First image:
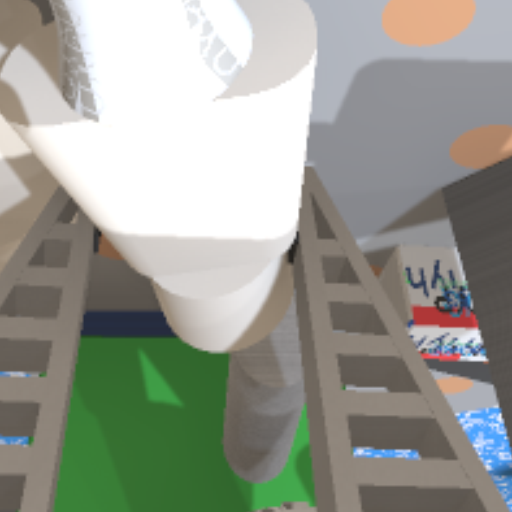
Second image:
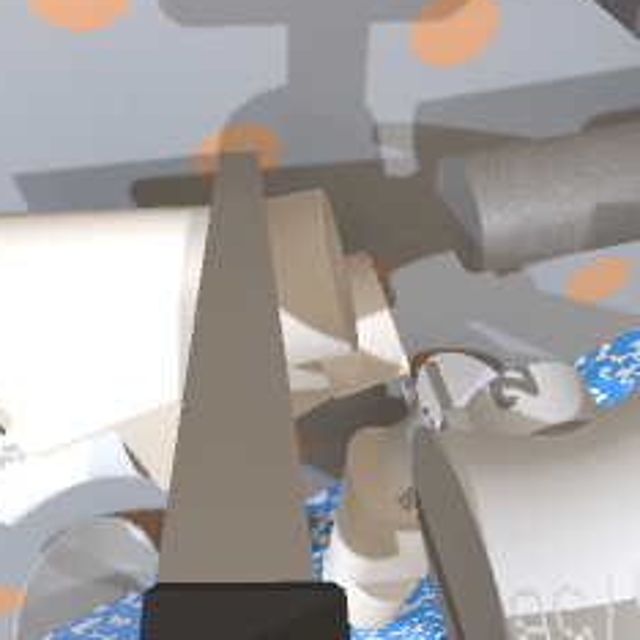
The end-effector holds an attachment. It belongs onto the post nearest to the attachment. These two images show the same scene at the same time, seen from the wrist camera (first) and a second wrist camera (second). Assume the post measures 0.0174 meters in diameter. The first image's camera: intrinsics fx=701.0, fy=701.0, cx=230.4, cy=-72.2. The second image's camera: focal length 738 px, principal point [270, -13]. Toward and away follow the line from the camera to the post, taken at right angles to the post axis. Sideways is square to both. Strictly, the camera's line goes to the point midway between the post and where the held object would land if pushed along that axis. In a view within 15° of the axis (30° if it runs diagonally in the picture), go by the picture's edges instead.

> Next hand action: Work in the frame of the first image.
Tilt the attachment's rear end 13 degrees to the right and 6 degrees toward the viewer, pivoting on its leading end. Move the attachment 10 mm to the right and 1 mm toward the viewer. Then guide it straight on.
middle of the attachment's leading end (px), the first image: [227, 283]
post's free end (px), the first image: [276, 336]
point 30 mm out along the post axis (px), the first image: [289, 265]
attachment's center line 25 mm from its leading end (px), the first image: [200, 194]
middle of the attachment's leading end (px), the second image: [339, 266]
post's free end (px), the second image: [458, 213]
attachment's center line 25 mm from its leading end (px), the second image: [188, 298]
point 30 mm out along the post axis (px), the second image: [263, 249]
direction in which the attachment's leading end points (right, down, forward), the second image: [0.97, -0.24, -0.10]
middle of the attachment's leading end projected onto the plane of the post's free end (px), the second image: [447, 245]
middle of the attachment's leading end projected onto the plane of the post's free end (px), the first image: [224, 323]

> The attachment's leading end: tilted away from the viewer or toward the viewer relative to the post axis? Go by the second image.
toward
